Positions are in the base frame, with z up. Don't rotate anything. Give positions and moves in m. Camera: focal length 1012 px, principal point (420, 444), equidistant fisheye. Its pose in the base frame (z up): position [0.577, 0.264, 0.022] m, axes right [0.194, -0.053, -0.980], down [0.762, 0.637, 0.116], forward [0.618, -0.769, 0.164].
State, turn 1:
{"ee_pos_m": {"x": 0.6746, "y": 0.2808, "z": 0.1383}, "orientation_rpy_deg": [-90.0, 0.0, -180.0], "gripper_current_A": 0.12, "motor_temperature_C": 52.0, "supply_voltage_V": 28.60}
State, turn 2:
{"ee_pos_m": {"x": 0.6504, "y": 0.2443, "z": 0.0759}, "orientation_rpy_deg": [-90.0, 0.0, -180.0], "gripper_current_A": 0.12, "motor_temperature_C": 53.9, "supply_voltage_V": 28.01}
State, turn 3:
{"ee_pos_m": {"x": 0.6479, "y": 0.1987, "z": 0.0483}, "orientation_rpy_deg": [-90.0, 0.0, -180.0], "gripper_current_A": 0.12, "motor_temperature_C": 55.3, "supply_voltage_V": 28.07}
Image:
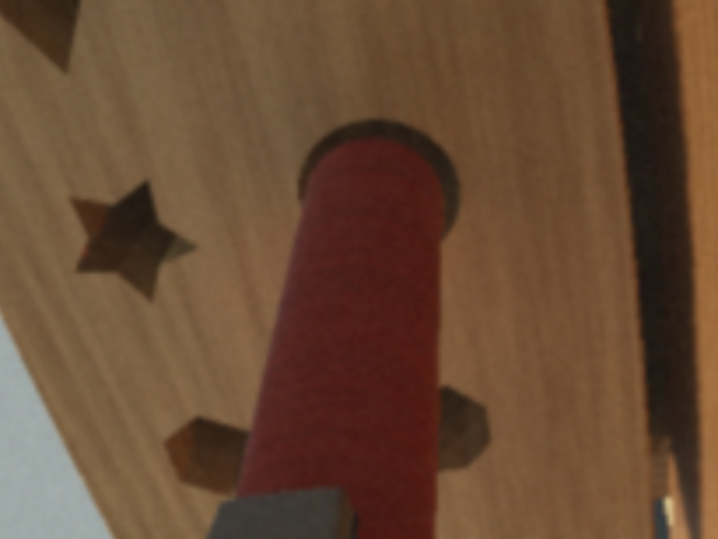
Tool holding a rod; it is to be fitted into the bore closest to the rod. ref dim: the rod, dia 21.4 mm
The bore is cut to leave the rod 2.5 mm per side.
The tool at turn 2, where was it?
{"x": 0.6504, "y": 0.2443, "z": 0.0759}
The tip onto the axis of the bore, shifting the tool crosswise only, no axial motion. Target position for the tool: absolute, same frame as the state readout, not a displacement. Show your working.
Now at {"x": 0.6479, "y": 0.1987, "z": 0.0483}
Move by {"x": 0.0012, "y": 0.0000, "z": -0.0001}
x: 0.6479 + 0.0012 = 0.6491
y: 0.1987 + 0.0000 = 0.1987
z: 0.0483 - 0.0001 = 0.0482
So: {"x": 0.6491, "y": 0.1987, "z": 0.0482}
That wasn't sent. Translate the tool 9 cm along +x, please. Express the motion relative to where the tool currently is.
{"x": 0.0900, "y": 0.0000, "z": 0.0000}
